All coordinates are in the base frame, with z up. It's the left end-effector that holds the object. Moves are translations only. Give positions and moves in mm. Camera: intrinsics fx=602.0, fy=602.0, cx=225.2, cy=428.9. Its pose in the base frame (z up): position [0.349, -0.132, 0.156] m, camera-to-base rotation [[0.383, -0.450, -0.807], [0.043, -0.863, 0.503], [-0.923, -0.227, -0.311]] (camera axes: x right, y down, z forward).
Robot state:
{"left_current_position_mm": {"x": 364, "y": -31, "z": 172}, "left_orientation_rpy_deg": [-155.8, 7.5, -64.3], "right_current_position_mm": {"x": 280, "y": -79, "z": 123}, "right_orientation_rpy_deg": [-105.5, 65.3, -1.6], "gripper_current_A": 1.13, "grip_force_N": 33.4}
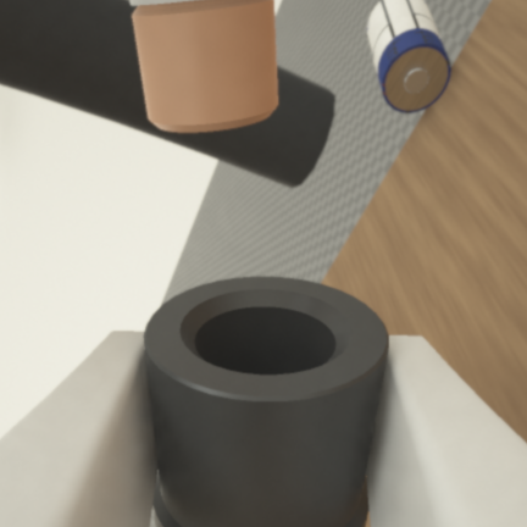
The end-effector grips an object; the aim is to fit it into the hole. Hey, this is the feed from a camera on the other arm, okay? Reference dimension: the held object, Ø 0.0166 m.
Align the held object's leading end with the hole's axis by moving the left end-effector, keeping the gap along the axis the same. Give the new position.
{"x": 371, "y": -44, "z": 167}
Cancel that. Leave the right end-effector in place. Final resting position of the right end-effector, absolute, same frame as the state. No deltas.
{"x": 280, "y": -79, "z": 123}
